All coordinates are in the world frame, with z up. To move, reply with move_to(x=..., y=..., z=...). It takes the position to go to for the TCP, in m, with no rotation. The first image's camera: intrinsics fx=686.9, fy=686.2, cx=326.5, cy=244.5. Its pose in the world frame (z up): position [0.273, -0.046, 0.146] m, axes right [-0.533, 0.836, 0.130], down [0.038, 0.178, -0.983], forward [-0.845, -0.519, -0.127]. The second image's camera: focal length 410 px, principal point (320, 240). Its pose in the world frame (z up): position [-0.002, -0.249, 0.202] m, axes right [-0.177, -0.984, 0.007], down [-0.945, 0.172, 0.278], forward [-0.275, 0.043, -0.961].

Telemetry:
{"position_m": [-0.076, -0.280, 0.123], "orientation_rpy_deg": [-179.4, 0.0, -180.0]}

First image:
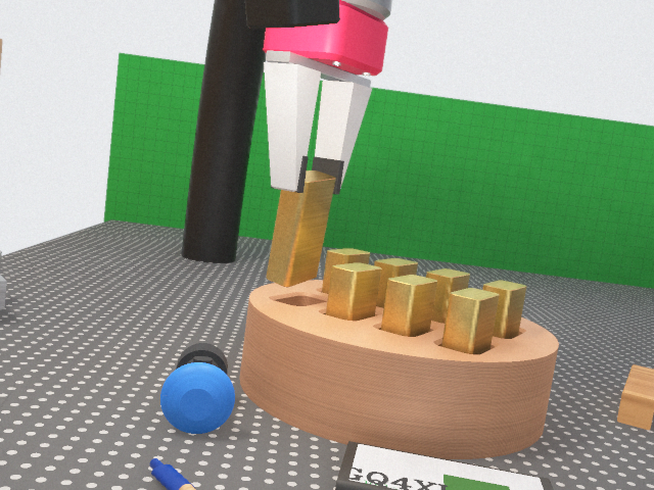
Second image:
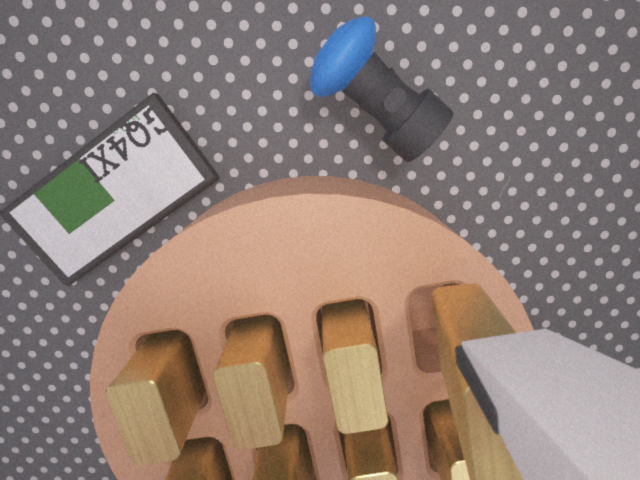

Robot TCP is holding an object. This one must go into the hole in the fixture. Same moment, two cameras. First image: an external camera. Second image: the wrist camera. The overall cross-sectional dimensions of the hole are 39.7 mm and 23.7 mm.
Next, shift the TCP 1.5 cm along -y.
move_to(x=-0.076, y=-0.295, z=0.123)
